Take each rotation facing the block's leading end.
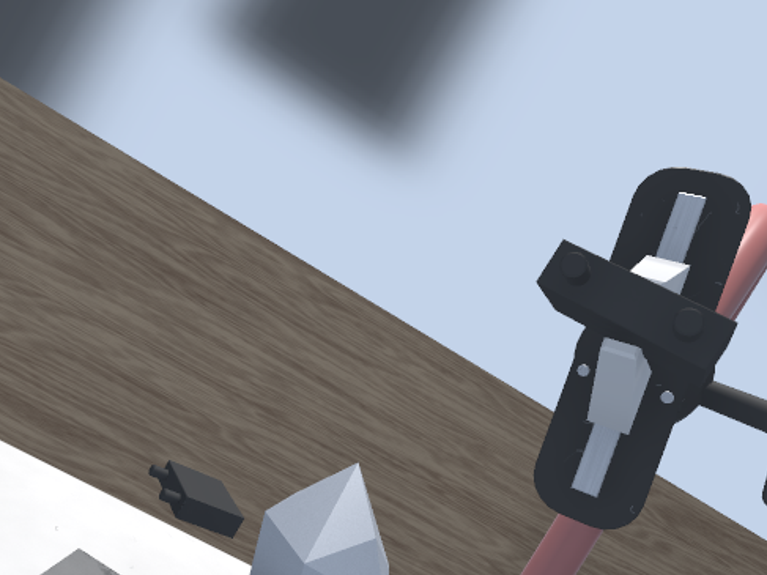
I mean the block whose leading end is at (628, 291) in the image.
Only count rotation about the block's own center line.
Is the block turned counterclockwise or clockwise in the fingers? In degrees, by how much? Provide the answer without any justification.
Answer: Clockwise, 12 deg
